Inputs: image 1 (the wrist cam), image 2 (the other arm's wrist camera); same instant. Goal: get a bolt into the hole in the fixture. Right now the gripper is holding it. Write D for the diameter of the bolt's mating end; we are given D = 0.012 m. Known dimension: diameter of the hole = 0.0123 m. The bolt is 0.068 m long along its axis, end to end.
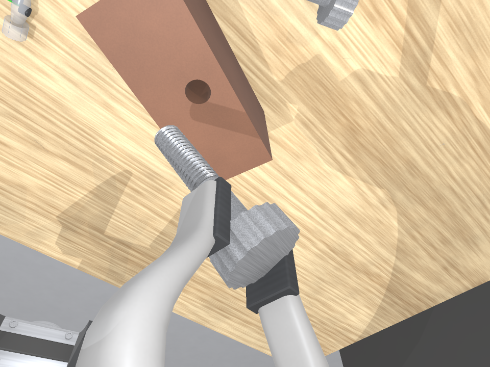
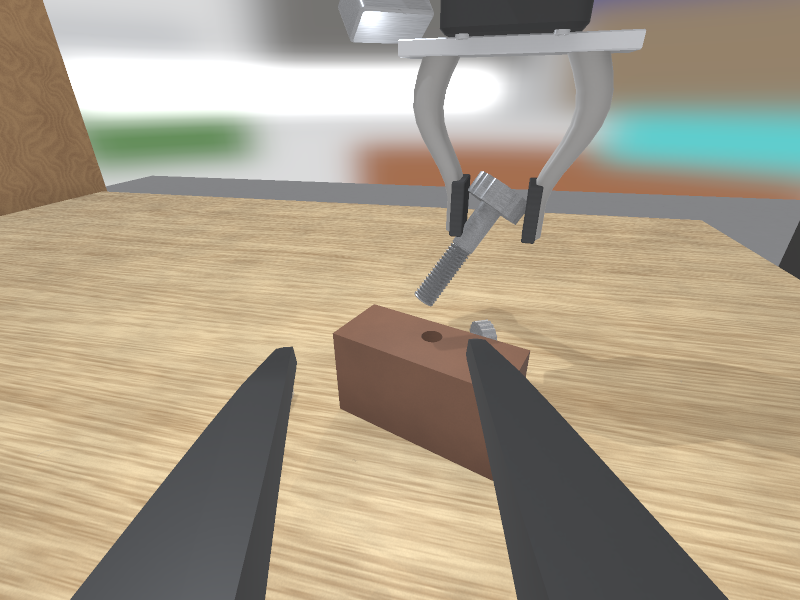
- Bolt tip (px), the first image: (166, 136)
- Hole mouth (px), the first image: (197, 92)
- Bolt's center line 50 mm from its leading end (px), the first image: (233, 219)
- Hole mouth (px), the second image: (431, 336)
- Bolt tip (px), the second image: (423, 299)
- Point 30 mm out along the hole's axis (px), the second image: (433, 290)
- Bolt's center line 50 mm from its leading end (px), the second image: (482, 219)
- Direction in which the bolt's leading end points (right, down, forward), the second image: [-0.56, 0.78, 0.26]
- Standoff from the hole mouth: 30.0 mm
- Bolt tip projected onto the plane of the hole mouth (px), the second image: (421, 347)
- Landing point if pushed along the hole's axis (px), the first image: (175, 104)

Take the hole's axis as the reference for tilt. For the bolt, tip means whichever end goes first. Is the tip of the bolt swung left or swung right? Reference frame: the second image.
It's swung left.

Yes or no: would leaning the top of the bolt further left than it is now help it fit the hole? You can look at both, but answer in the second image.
yes

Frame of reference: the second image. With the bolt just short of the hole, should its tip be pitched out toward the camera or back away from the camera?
Back away from the camera

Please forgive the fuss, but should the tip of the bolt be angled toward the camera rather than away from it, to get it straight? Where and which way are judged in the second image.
No

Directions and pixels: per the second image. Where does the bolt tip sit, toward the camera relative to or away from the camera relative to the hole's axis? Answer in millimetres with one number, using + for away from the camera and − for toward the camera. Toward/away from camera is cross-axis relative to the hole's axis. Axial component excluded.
-11.8

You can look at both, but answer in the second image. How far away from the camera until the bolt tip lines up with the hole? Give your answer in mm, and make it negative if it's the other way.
11.8

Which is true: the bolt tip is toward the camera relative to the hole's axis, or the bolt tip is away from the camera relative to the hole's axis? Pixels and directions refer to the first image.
Away

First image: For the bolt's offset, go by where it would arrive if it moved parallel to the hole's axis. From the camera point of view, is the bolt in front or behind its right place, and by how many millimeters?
Behind, 9.6 mm

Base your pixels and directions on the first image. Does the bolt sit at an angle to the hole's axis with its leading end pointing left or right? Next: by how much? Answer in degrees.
Left, 35 deg

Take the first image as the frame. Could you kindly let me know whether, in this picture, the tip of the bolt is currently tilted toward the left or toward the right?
The tip is tilted toward the left.
